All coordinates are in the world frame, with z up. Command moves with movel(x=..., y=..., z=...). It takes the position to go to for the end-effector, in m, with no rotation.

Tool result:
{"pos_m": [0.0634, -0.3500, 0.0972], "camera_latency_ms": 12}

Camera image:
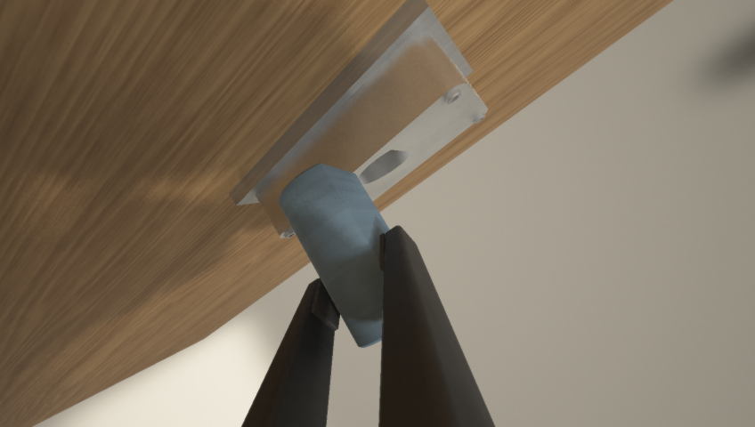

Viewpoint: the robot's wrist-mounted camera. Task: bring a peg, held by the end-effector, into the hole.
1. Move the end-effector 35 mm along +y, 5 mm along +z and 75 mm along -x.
movel(x=-0.0116, y=-0.3150, z=0.1022)
